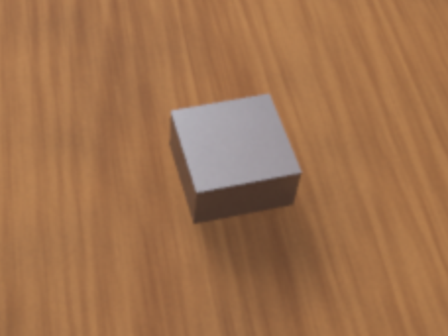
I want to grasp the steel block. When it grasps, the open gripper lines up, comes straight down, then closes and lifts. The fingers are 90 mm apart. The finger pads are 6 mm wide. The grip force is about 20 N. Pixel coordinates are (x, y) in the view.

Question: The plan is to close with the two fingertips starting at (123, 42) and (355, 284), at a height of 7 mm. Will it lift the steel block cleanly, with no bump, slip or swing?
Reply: Yes.
